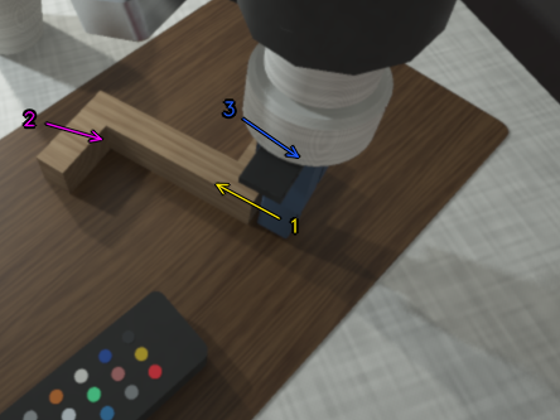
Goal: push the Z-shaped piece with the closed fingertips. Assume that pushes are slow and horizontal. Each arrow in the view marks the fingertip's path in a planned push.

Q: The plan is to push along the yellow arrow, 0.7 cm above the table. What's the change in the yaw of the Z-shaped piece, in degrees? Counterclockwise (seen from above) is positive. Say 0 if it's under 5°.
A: 0
